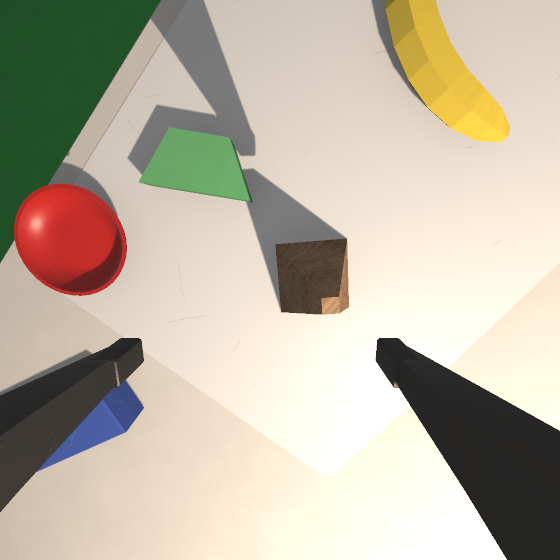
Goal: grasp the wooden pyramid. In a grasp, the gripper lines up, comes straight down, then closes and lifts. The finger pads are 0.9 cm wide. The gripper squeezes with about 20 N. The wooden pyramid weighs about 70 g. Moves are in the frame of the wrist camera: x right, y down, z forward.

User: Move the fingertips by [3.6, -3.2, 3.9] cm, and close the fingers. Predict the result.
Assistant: It's held firmly, and lifts cleanly.
